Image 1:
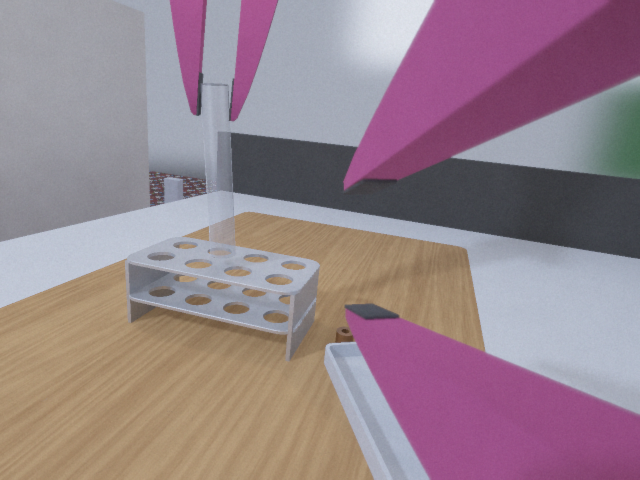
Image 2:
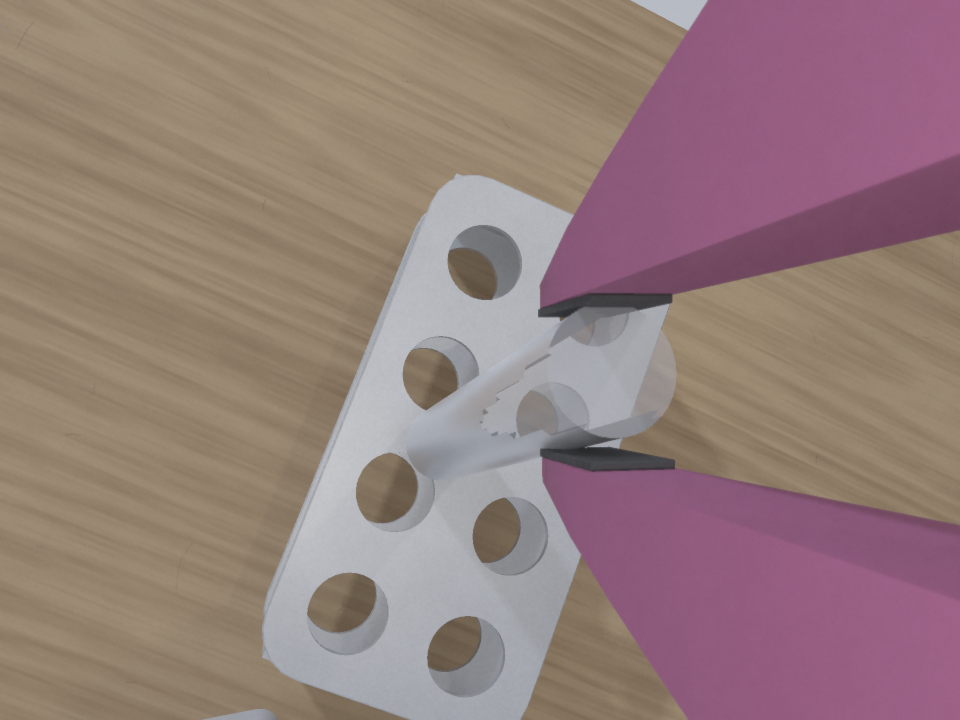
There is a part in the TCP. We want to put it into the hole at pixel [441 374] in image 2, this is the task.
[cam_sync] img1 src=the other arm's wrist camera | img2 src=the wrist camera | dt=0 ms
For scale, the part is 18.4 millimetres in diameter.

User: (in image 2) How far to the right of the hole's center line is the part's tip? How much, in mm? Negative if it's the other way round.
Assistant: -1

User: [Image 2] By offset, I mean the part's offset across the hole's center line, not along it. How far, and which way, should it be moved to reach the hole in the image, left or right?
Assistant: 1 mm right

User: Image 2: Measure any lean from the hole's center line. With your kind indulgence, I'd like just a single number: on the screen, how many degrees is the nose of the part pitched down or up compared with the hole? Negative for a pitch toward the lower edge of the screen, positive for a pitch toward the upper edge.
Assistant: -4°

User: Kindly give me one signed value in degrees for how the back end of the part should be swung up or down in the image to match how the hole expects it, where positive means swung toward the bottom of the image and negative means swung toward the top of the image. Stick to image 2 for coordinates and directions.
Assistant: +4°

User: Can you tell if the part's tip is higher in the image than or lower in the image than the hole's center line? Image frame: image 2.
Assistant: lower

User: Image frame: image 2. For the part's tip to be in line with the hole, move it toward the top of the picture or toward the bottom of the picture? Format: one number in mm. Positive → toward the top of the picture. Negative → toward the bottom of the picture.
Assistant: 18

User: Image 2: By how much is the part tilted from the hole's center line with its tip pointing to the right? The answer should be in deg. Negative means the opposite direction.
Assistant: -1
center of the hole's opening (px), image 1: (198, 263)
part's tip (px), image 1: (223, 255)
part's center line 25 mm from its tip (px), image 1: (221, 222)
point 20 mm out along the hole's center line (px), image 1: (198, 238)
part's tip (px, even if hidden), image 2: (441, 444)
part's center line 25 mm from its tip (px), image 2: (462, 434)
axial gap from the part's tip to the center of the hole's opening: 8 mm
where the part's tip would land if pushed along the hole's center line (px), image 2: (436, 444)
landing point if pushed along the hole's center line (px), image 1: (223, 265)
